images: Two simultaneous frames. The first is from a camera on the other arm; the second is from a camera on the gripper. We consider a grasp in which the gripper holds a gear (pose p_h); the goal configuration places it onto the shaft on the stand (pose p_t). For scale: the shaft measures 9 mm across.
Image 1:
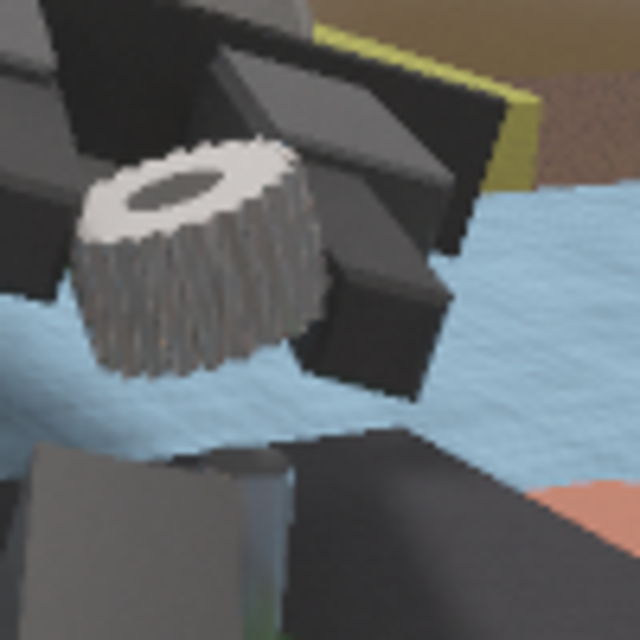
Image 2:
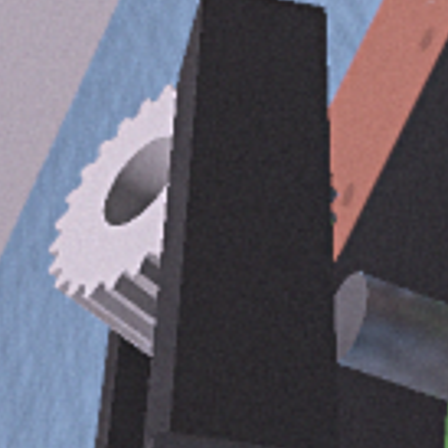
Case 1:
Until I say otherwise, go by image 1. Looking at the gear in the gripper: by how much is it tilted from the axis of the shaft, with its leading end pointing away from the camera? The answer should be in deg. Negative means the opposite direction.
5.2
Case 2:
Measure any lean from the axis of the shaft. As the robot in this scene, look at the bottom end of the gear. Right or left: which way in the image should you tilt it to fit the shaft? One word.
left
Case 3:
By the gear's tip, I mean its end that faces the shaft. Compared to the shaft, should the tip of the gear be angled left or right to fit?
Left.
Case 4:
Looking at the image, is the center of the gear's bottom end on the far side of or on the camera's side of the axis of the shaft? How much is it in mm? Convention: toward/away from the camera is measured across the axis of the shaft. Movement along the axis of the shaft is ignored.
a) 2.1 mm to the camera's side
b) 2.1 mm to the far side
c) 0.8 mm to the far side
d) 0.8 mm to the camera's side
c
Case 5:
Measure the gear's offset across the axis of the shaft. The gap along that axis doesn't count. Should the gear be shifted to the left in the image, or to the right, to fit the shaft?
It should be shifted to the right.
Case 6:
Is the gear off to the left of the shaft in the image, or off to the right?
It's off to the left.
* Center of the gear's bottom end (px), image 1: [215, 322]
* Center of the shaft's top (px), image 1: [247, 461]
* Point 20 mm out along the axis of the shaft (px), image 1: [264, 262]
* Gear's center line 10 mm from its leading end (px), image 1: [185, 227]
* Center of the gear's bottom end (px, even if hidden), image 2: [242, 260]
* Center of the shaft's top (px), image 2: [345, 316]
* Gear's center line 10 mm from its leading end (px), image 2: [170, 203]
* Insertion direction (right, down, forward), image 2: [0.89, 0.39, 0.25]
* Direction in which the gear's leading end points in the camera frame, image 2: [0.66, 0.64, 0.39]
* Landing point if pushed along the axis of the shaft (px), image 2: [365, 304]
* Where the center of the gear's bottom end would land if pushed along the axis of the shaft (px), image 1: [205, 454]
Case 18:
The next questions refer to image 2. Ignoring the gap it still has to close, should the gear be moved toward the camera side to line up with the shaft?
No
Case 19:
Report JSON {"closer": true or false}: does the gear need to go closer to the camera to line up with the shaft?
{"closer": false}
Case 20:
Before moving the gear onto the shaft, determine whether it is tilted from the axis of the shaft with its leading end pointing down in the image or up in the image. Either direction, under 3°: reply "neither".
Down
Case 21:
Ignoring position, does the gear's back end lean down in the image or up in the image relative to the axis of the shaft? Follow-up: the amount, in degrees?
Up, 15.4°
